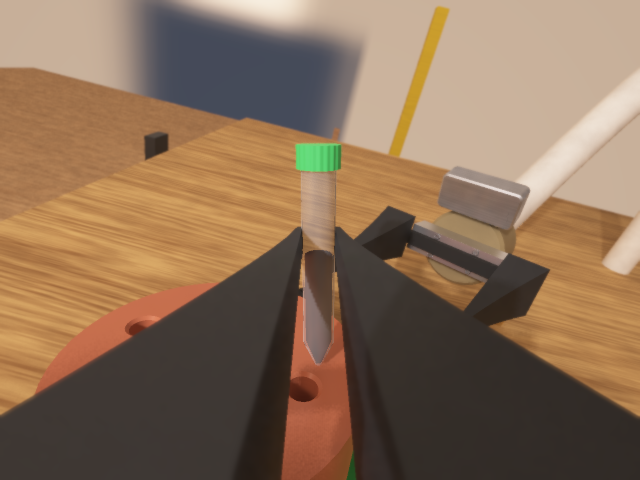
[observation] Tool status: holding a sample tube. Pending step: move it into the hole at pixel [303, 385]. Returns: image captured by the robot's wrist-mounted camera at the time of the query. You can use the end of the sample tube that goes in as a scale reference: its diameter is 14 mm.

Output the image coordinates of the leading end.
(318, 362)
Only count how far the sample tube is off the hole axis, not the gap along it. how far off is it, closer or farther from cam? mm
farther, 12 mm
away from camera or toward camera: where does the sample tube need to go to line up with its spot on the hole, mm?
toward camera, 12 mm
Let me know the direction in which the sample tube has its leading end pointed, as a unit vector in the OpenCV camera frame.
[0.00, 0.95, 0.33]
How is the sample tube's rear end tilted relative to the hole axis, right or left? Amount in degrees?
left, 7.1°
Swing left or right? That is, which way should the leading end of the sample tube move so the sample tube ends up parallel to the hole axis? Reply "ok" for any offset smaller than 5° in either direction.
left
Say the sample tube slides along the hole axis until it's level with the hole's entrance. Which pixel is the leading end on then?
(317, 369)
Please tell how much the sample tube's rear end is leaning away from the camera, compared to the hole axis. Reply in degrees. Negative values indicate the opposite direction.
+1.8
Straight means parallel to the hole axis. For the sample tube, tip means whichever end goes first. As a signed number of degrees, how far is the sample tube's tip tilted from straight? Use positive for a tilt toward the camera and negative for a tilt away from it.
+1.8°
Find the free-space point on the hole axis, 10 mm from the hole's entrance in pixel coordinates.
(305, 368)
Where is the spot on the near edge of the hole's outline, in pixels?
(300, 398)
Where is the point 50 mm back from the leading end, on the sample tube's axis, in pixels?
(318, 267)
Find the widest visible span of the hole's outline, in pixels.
32 px
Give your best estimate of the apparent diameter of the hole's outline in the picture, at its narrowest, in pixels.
25 px
